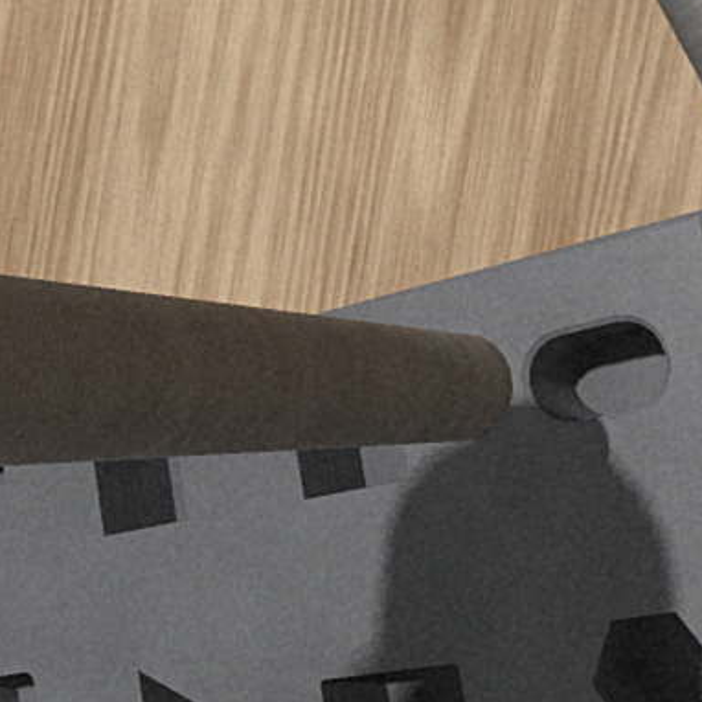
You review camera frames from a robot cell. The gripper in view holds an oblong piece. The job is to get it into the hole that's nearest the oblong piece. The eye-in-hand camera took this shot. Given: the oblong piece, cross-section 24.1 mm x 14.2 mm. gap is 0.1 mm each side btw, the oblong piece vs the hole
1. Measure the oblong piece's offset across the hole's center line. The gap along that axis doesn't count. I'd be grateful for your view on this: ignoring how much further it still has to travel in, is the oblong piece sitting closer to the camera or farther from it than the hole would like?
farther
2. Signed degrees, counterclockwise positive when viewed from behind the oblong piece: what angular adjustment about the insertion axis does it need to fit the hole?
+11
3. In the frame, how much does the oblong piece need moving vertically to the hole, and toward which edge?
1 mm, toward the top edge
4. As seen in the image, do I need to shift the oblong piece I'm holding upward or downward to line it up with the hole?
upward
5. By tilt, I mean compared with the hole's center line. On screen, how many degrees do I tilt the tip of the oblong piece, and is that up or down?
3°, up
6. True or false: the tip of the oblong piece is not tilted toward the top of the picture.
True
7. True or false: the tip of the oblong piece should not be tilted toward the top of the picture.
False
